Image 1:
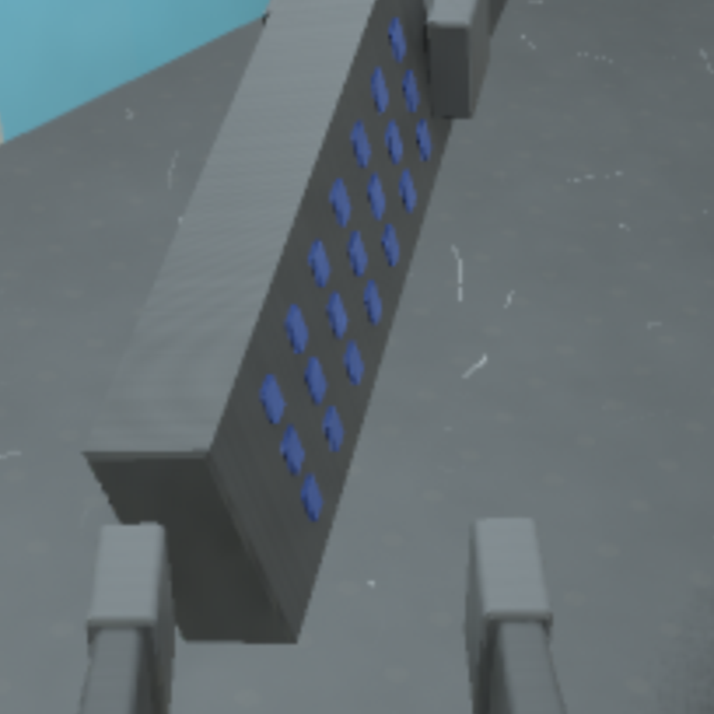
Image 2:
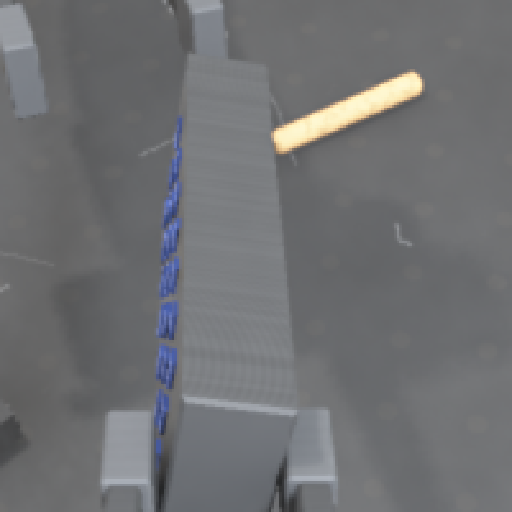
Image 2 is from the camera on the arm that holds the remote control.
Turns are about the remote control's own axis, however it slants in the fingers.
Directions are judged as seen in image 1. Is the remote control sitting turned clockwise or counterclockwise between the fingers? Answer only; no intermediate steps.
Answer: Counterclockwise

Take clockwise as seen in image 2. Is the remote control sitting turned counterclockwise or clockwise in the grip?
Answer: Clockwise

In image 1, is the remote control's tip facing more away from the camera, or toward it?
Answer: Toward

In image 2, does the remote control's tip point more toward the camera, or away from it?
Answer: Away

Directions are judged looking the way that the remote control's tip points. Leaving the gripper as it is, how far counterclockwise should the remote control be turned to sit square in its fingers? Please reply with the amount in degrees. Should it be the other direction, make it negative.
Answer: +10
